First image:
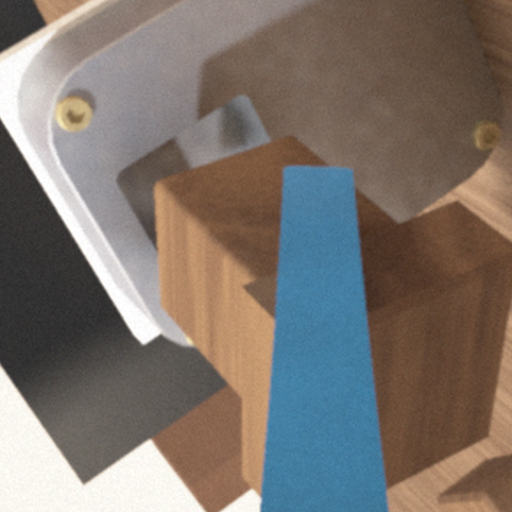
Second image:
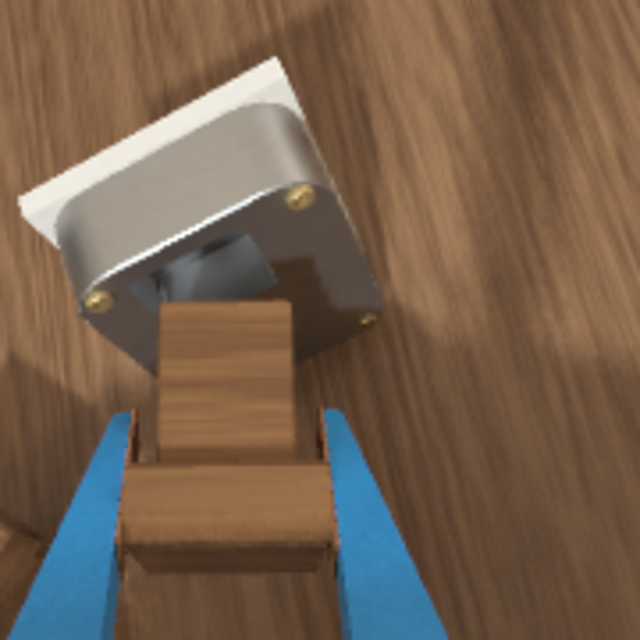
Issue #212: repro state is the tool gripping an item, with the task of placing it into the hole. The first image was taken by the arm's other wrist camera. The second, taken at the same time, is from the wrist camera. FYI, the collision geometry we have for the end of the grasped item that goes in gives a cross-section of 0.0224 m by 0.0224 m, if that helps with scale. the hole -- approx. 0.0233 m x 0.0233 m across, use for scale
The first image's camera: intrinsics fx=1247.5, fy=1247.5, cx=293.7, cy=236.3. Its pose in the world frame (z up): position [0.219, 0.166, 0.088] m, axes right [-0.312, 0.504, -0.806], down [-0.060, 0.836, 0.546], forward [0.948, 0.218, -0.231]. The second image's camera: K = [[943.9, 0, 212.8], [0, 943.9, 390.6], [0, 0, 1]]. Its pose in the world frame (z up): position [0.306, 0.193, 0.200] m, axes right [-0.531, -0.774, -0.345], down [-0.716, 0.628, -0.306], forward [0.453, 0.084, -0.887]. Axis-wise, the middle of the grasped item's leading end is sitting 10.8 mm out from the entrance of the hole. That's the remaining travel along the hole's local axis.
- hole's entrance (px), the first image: (215, 197)
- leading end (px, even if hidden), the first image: (224, 219)
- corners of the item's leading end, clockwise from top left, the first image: (157, 181), (286, 137), (284, 253), (163, 300)
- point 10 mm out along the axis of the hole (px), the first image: (241, 214)
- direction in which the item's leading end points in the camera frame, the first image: [-0.56, -0.51, 0.65]
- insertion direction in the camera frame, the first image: [-0.43, -0.27, 0.86]
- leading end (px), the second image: (226, 323)
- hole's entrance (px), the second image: (206, 283)
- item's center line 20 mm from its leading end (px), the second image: (227, 431)
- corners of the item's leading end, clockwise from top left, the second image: (164, 301), (286, 299), (282, 343), (173, 345)
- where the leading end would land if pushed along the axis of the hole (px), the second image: (207, 274)
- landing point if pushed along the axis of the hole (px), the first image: (196, 200)

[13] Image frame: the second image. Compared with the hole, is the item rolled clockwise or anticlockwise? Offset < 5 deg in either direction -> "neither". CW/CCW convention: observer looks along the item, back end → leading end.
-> clockwise

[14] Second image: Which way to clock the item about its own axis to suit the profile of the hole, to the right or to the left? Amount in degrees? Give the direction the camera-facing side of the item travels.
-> left, 18 deg

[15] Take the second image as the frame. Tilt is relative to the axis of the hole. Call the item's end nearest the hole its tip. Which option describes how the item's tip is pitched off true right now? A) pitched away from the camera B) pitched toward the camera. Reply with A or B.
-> B

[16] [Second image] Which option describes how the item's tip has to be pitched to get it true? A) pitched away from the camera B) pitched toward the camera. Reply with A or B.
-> A

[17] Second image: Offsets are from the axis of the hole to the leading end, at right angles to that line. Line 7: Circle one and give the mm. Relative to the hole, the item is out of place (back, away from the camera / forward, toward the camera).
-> Forward, toward the camera, 3 mm

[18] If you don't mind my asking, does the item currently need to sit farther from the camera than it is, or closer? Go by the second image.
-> farther

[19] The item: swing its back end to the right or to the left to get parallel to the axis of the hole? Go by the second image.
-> right
